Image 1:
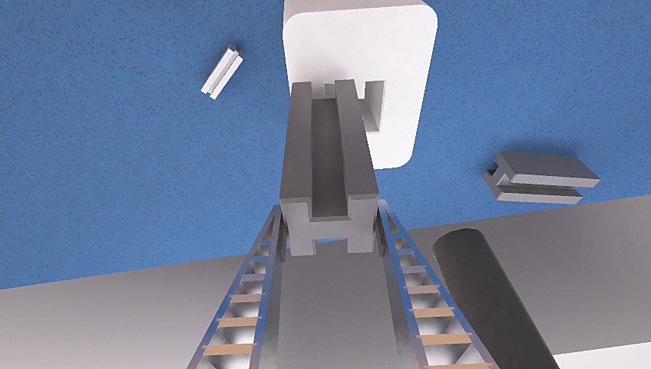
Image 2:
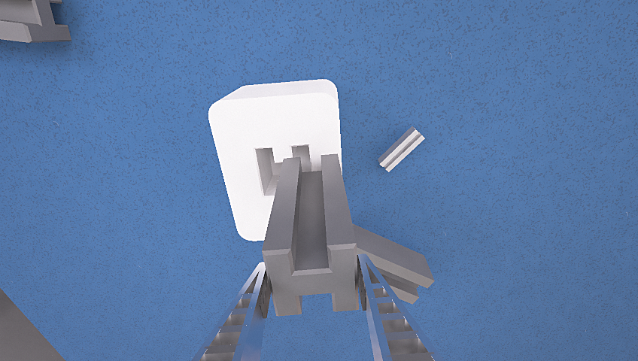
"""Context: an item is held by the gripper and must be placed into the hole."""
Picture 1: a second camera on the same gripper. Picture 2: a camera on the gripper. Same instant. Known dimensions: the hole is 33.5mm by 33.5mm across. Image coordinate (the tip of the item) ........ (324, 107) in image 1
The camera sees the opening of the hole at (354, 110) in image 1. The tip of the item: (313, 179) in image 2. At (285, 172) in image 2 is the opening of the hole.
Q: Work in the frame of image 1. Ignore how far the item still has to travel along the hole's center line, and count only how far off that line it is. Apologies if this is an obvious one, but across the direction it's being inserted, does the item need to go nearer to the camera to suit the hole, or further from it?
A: further
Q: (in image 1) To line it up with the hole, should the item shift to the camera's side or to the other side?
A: the other side
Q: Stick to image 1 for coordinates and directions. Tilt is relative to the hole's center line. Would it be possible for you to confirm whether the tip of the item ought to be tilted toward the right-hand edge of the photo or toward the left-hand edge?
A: It ought to be tilted toward the left-hand edge.
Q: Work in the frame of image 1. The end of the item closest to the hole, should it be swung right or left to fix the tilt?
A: It should be swung left.
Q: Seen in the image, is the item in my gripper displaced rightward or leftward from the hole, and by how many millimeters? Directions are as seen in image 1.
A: Leftward, 16.3 mm
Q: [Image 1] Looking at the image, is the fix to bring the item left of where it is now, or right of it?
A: The fix is to bring it right.
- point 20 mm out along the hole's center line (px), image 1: (359, 129)
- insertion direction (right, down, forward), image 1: [-0.09, -0.69, 0.71]
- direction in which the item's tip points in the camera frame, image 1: [-0.03, -0.70, 0.72]
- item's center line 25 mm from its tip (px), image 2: (313, 199)
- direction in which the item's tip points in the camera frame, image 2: [-0.02, -0.46, 0.89]
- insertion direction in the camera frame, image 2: [0.04, -0.46, 0.89]
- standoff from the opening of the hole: 2.7 mm
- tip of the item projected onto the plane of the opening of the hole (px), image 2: (313, 177)
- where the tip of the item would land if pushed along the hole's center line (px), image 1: (324, 105)
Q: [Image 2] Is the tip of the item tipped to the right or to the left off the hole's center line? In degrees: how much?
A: 3.2° left
